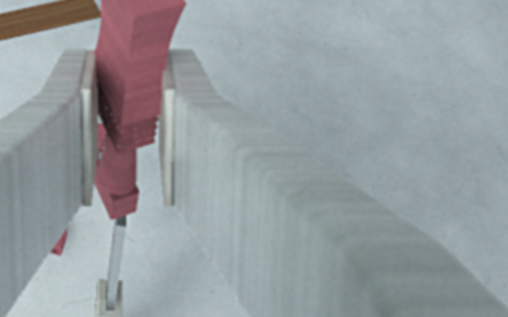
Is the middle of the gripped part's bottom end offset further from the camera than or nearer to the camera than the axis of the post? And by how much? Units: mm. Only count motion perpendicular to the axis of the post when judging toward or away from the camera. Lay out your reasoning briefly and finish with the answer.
Bottom at (114, 196), post at (121, 213)
Gap along the axis ≈ 13.5 mm
Pushed straight on, it lands at (111, 226)
Its miss has a component of 14.1 px nearer to the camera
Scale that way ≈ 3.46 px/mm
Offset = 14.1 / 3.46 = 4.1 mm
Final answer: nearer, 4.1 mm

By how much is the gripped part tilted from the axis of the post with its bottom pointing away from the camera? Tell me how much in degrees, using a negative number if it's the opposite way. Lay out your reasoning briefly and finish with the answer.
If it were straight, the gripped part would be seen about 33° from end-on
It's seen about 33° from end-on
Its rear end leans 33 - 33 = 0°
Final answer: 0

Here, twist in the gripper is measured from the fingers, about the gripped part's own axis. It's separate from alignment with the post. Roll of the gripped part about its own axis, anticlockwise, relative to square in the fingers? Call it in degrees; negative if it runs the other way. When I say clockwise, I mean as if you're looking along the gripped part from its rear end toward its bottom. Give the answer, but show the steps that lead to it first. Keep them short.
Across its bottom, its midline runs from (101, 200) to (127, 192)
Square in the fingers, that would run from (100, 196) to (128, 197)
So it's rolled about 23° anticlockwise
Final answer: 23

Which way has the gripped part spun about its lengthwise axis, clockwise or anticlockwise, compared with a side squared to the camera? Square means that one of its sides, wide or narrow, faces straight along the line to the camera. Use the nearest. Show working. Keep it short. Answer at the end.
Across its bottom, its midline runs from (101, 200) to (127, 192)
Square to the camera, that would run from (100, 195) to (128, 198)
So it's rolled about 28° anticlockwise
Final answer: anticlockwise

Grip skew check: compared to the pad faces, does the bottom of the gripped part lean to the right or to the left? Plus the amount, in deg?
left, 5 degrees

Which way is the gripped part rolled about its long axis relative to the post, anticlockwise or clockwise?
anticlockwise

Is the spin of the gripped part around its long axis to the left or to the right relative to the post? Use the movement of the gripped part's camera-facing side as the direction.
right
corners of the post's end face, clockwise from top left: (116, 200), (126, 200), (126, 226), (116, 225)
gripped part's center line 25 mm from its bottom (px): (122, 133)
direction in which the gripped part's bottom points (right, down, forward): [-0.08, 0.71, 0.70]
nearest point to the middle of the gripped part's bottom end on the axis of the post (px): (125, 183)
